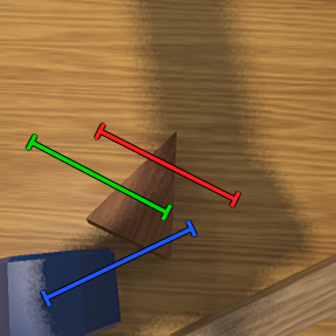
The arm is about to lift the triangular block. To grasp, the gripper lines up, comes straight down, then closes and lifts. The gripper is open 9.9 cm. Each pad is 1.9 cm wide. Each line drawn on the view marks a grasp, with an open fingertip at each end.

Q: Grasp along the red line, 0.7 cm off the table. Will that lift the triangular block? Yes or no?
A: Yes
